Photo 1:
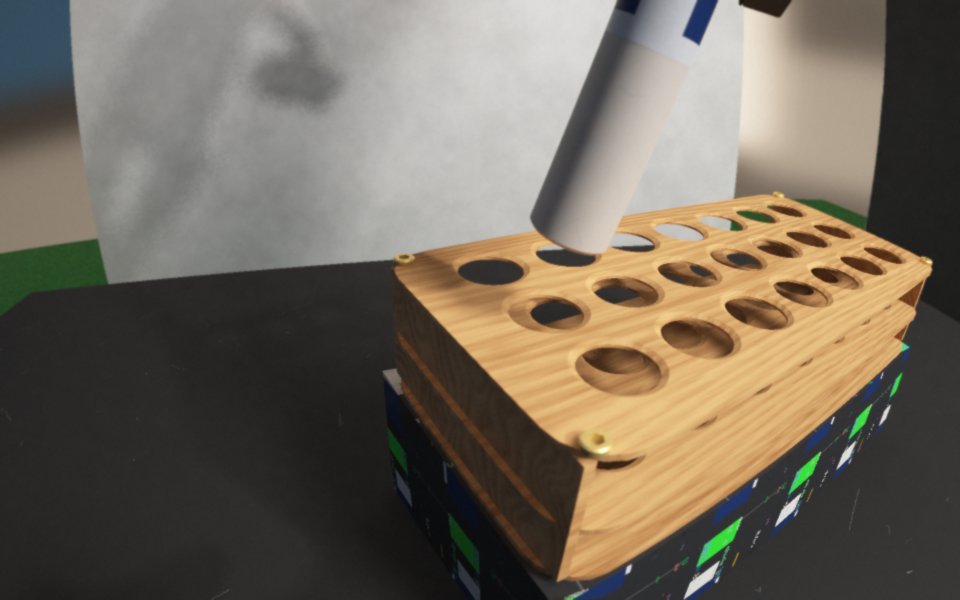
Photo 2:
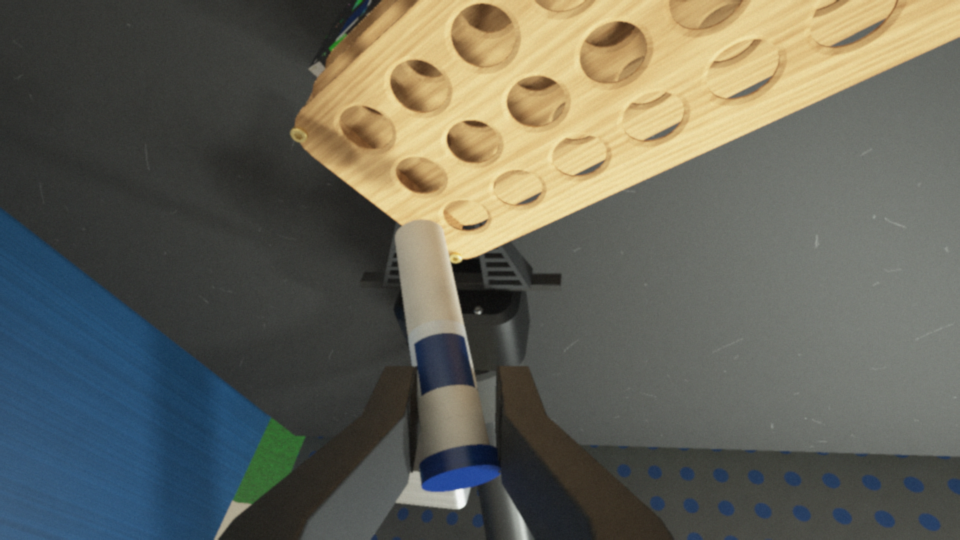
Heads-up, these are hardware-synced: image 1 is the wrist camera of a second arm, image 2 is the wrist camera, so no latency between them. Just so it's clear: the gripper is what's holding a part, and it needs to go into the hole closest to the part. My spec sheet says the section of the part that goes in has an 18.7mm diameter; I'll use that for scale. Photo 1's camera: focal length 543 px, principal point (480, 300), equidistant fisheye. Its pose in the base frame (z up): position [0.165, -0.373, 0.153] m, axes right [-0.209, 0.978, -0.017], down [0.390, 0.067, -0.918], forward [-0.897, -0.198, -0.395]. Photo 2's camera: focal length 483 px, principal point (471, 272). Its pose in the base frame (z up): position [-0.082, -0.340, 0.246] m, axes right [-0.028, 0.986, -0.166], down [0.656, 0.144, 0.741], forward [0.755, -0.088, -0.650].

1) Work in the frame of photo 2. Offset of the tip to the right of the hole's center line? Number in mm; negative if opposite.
4.9

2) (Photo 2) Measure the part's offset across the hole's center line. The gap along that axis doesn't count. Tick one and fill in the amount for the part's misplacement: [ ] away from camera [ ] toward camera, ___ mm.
Away from camera, 6.3 mm

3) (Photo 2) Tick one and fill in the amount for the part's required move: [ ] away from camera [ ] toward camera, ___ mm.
Toward camera, 6.3 mm

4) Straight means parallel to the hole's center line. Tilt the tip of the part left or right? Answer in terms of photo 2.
Right

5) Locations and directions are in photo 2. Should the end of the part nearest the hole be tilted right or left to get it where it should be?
right
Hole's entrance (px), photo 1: (546, 309)
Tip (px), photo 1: (567, 235)
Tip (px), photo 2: (419, 234)
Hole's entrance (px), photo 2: (419, 177)
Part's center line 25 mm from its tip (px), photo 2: (428, 287)
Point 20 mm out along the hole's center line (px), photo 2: (410, 213)
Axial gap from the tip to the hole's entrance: 23.5 mm
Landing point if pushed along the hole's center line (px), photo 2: (428, 191)
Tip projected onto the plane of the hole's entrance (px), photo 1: (557, 325)
